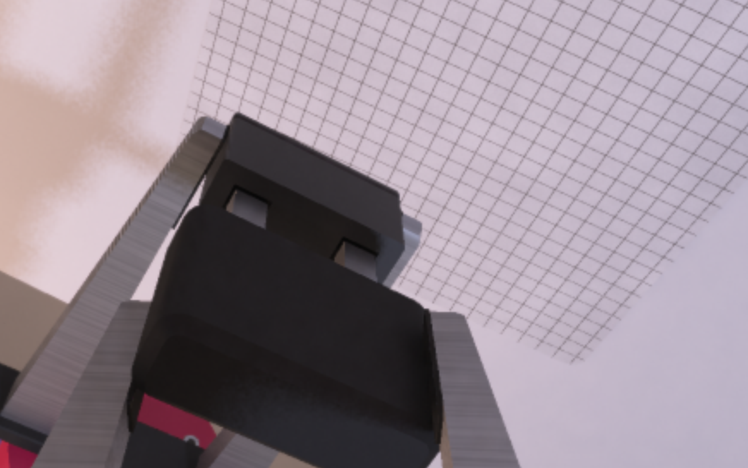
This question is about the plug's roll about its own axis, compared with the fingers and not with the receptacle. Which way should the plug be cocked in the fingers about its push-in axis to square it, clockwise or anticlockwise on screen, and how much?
anticlockwise, 26°

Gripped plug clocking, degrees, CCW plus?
-26°
